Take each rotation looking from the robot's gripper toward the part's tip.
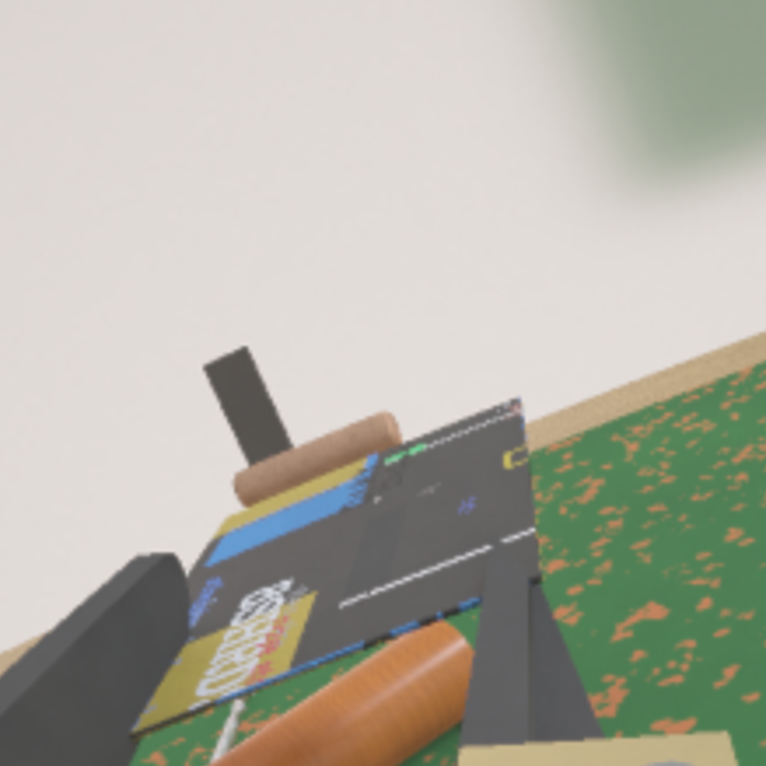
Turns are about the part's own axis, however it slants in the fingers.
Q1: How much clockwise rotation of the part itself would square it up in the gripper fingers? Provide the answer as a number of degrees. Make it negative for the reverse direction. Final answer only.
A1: 17

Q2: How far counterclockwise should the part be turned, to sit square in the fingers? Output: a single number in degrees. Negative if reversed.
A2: -17
